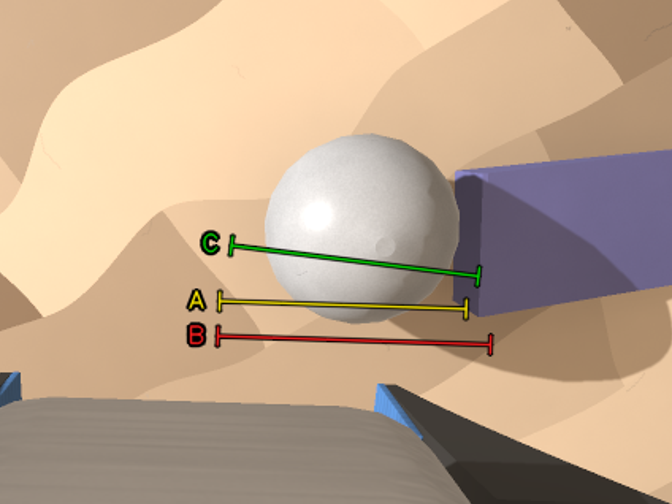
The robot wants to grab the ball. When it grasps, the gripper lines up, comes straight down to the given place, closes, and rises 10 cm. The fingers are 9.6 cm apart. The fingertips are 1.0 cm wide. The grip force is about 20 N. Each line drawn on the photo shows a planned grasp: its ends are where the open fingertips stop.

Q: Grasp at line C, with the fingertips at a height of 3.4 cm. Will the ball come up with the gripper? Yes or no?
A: Yes
